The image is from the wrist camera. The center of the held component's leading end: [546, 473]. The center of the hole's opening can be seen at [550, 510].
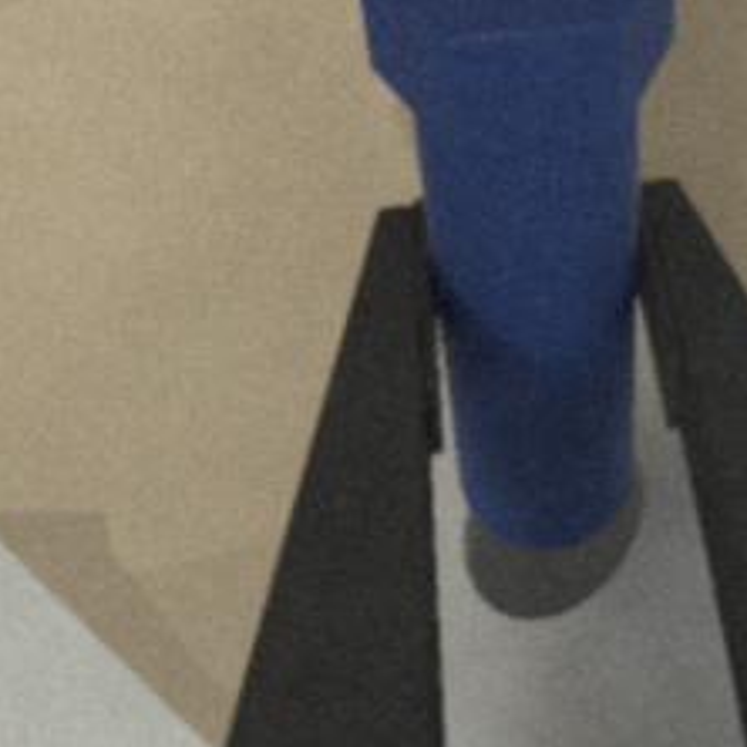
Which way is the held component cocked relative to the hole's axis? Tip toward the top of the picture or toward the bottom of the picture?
Down
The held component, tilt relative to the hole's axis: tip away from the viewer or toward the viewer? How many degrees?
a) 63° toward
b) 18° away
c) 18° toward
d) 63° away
b
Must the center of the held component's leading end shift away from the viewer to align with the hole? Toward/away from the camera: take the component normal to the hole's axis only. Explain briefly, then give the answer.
Tip at [546, 473], hole at [550, 510]
Gap along the axis ≈ 7.2 mm
Pushed straight in, it lands at [571, 497]
Its miss has a component of 8.2 px toward the viewer
Scale that way ≈ 5.59 px/mm
Offset = 8.2 / 5.59 = 1.5 mm
=> Yes
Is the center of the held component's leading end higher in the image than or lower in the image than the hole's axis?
Higher
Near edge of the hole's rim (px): [615, 571]
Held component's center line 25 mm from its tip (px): [540, 361]
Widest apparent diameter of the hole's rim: 221 px
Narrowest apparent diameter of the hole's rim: 165 px
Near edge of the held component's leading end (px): [592, 527]
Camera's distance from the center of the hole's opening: 19.4 cm
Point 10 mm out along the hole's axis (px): [514, 477]
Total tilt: 28°
